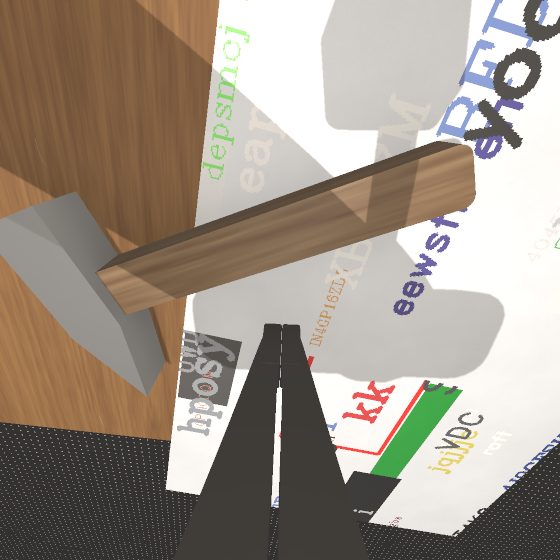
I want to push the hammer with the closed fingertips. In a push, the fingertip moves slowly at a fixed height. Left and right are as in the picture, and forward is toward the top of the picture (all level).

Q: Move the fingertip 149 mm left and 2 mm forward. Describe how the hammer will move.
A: It slides, and turns clockwise by about 60° (seen from above).

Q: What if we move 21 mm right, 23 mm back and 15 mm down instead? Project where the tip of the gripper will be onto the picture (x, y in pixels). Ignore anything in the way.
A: (314, 349)

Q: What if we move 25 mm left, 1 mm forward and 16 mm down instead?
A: (242, 317)

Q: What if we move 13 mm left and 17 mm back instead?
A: (259, 356)

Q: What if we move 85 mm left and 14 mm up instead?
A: (124, 348)

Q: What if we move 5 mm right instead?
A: (290, 335)

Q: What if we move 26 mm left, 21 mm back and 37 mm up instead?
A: (227, 414)
